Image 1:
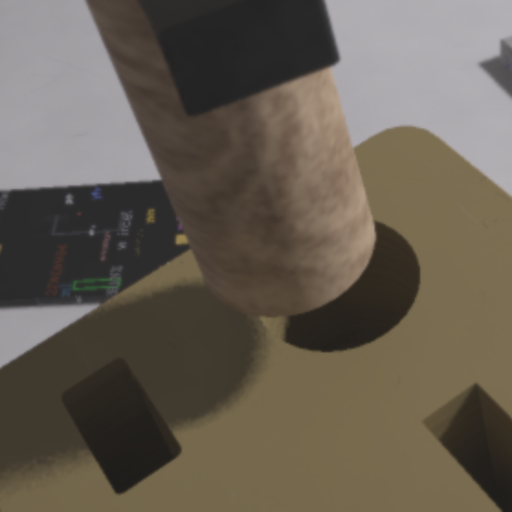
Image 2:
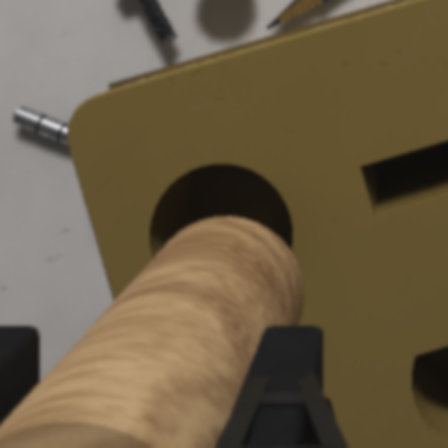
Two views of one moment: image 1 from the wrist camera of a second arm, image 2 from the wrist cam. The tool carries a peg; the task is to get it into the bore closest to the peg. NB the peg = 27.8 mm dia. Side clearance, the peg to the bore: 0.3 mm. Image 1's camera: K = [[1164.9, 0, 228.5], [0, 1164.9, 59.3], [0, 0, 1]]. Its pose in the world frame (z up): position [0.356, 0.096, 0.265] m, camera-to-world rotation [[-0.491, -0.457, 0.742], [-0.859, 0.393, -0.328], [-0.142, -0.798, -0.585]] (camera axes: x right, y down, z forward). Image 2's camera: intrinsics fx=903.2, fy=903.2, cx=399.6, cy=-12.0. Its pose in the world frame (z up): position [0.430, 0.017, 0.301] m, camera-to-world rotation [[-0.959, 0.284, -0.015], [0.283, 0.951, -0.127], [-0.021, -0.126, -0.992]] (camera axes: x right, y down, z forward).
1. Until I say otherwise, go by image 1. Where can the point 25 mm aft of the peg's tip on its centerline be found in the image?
[246, 129]
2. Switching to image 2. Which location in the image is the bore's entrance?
[221, 235]
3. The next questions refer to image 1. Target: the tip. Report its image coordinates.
[286, 244]
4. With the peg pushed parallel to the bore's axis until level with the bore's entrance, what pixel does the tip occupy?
[308, 311]
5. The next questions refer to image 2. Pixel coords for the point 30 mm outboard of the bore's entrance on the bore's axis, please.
[187, 283]
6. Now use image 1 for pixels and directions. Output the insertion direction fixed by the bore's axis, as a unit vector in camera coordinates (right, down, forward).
[0.24, 0.75, 0.62]
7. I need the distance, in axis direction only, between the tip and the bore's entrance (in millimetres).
17.0 mm
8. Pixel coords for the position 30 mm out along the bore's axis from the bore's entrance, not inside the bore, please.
[298, 156]
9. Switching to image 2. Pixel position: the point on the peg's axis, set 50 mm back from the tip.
[147, 433]
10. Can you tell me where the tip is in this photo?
[226, 294]
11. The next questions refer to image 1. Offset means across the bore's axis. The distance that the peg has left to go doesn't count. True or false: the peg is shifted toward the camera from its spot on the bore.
True
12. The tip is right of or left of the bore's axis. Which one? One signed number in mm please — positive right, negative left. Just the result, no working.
-5.8
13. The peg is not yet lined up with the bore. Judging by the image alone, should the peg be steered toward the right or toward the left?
Toward the right
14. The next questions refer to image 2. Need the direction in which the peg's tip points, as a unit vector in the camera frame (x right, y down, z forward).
[0.00, 0.00, 1.00]
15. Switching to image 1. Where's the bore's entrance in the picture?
[335, 280]
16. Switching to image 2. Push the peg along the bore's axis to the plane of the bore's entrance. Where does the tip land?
[241, 266]
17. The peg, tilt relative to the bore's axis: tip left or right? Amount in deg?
Right, 1°
